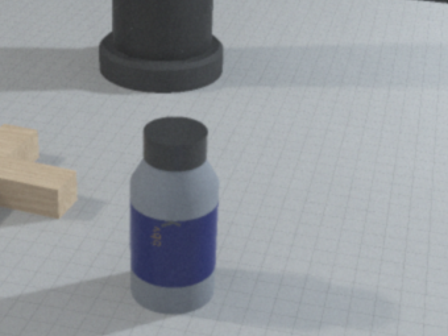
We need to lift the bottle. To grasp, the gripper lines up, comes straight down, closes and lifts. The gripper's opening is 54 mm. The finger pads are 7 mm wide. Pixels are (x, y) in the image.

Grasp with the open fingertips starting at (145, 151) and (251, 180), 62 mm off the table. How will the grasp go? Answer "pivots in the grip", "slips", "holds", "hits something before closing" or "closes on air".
slips
